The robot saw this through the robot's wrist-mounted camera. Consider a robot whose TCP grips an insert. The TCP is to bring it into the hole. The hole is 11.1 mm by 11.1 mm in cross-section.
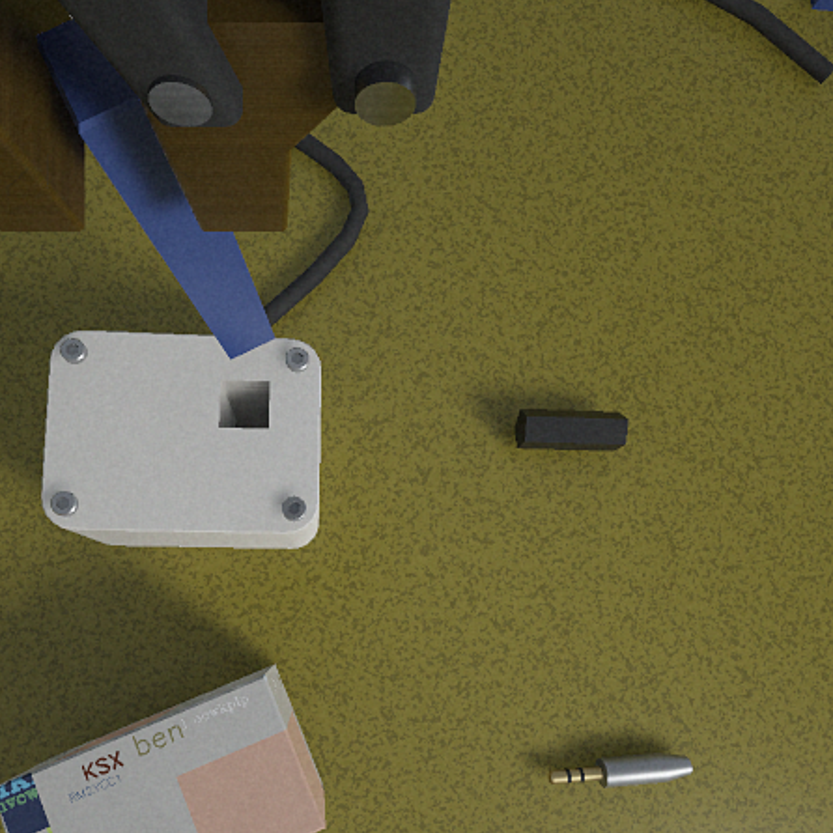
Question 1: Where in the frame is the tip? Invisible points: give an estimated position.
x=242, y=327
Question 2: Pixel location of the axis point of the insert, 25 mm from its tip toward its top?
x=214, y=273
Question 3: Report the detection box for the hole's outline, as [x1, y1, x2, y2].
[218, 379, 269, 428]
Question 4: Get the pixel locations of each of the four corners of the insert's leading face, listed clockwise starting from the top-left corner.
x=213, y=317, x=253, y=297, x=272, y=338, x=232, y=357
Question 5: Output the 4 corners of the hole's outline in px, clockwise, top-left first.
x=220, y=379, x=269, y=381, x=268, y=428, x=218, y=427
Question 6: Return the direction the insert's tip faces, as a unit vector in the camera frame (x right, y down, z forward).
[0.00, 0.00, 1.00]
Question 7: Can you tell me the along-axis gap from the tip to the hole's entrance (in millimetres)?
12.6
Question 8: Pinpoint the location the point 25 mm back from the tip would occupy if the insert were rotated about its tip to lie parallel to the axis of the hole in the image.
x=225, y=258
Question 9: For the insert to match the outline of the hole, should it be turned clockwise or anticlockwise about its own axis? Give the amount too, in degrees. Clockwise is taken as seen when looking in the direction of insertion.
26 deg clockwise
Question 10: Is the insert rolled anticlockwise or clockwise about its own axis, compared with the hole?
anticlockwise
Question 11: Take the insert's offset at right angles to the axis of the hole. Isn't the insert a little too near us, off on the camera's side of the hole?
No
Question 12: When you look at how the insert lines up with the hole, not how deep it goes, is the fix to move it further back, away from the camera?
No
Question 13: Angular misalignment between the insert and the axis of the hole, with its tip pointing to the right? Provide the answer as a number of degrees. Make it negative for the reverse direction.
6
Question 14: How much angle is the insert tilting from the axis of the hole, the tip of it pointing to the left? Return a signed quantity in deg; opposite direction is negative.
-6
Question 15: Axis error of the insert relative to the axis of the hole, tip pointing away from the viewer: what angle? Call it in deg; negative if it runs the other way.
5
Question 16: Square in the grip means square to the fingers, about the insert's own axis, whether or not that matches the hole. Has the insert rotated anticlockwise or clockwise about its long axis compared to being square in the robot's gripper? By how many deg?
26 deg anticlockwise
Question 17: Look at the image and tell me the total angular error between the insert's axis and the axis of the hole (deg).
7
